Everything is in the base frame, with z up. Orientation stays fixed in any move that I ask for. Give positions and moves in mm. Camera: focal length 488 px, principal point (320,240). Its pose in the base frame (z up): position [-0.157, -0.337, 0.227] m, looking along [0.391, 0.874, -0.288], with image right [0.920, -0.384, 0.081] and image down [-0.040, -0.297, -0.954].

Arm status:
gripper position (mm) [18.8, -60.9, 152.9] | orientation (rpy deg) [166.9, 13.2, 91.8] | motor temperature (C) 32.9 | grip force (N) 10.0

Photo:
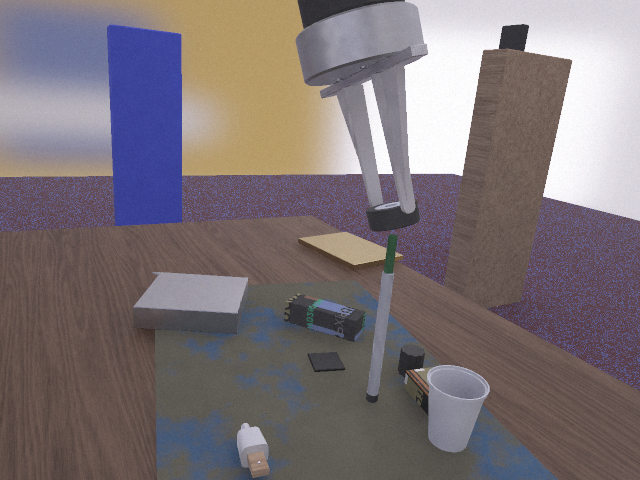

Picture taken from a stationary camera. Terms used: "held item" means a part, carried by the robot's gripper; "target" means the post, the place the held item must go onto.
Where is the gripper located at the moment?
[18.8, -60.9, 152.9]
